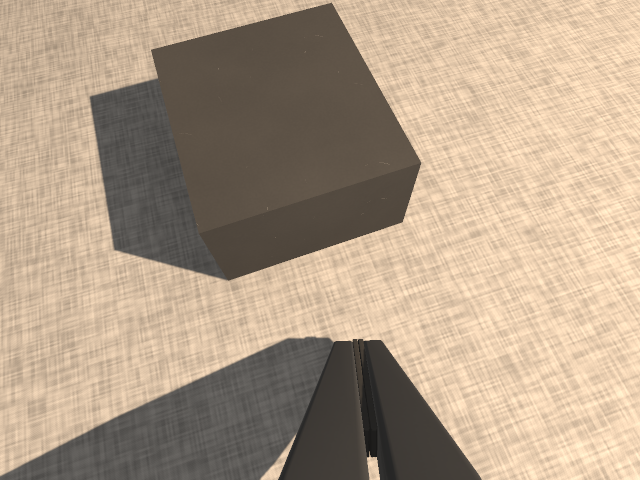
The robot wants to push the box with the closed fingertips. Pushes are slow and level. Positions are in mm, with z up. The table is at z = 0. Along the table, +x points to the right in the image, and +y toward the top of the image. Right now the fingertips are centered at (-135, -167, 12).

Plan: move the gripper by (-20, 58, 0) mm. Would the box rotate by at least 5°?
No

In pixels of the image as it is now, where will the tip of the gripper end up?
(302, 207)

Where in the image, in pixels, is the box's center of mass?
(281, 139)

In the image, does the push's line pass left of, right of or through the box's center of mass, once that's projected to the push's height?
Through it

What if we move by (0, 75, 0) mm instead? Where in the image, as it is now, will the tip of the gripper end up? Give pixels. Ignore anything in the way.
(351, 171)

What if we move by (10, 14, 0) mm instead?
(384, 312)

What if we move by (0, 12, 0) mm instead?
(356, 317)
